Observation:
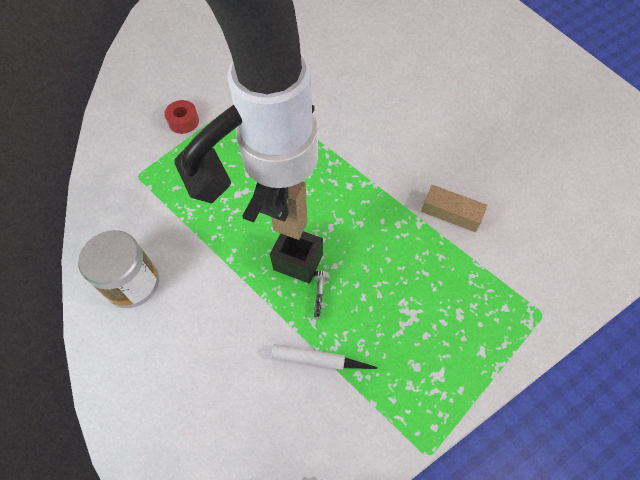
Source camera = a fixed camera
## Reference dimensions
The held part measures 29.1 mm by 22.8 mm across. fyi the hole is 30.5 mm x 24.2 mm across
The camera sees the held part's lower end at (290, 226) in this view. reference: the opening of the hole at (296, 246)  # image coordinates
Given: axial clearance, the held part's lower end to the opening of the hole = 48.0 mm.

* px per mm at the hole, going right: 0.9
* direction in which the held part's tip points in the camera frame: [0.00, 0.49, 0.87]
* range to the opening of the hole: 57.0 cm
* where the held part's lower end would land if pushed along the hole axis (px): (293, 247)

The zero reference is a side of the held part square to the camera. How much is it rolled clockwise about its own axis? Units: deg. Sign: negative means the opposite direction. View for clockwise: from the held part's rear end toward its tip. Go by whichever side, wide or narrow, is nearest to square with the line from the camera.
28.8

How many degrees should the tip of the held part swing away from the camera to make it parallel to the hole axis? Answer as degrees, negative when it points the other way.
1.8
